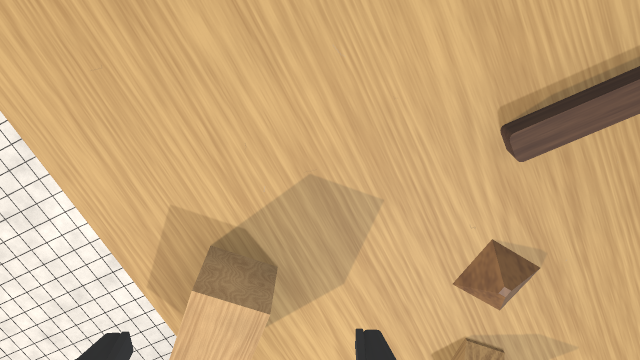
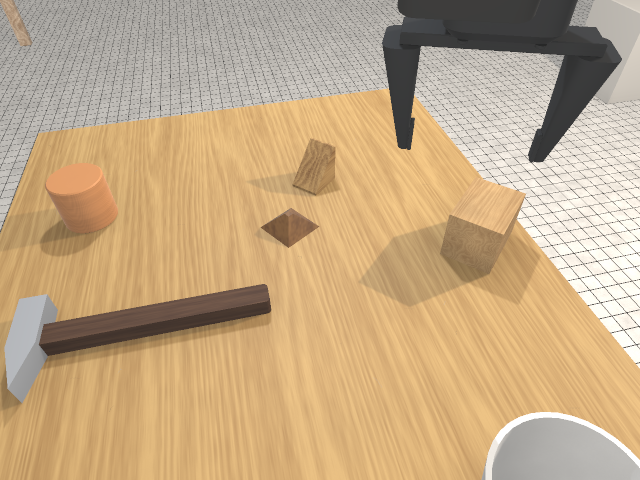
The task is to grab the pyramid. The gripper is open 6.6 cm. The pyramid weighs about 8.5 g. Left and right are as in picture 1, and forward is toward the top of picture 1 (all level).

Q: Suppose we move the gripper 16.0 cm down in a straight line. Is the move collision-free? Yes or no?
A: Yes
